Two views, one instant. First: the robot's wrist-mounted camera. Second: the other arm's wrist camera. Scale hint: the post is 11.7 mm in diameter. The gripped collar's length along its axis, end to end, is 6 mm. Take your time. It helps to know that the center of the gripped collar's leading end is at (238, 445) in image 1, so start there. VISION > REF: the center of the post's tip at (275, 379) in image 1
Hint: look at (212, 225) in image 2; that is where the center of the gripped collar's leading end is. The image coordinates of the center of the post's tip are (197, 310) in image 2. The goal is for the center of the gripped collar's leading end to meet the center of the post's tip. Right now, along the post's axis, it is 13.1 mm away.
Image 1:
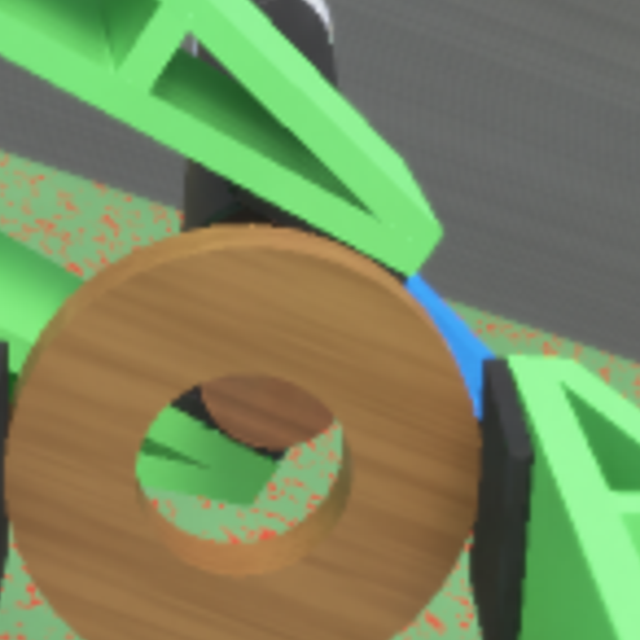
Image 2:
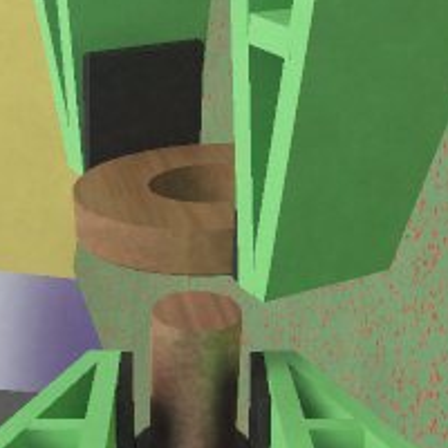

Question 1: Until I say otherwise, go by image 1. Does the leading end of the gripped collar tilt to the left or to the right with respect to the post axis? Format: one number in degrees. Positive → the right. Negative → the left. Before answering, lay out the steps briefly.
Leading end at (238, 445)
10 mm back along its center line: (249, 501)
If it were straight, that would be at (237, 505)
The difference has a component of 12.0 px to the right
At about 14.68 px/mm, that's 12.0 / 14.68 = 0.8 mm
Its rear end leans asin(0.8 / 10) = 5° that way, so its leading end points to the left
So: -5
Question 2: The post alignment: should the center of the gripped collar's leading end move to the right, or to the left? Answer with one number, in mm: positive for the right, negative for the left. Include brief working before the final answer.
Leading end at (238, 445), post at (275, 379)
Gap along the axis ≈ 13.1 mm
Pushed straight on, it lands at (238, 377)
Its miss has a component of 36.7 px to the left
Scale that way ≈ 12.89 px/mm
Offset = 36.7 / 12.89 = 2.8 mm
So: 2.8
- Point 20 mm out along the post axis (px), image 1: (278, 488)
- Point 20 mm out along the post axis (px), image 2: (202, 165)
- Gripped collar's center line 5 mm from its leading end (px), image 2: (211, 186)
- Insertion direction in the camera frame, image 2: [-0.02, 0.91, 0.41]
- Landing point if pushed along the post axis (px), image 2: (208, 319)
